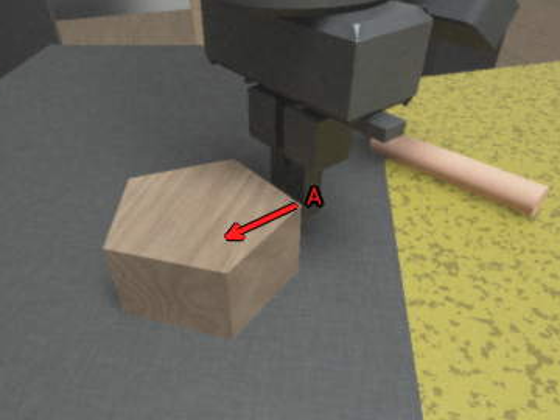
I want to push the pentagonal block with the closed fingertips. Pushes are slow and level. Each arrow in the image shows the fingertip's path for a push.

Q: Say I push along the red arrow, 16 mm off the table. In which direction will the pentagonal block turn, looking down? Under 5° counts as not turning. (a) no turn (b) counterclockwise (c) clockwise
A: a
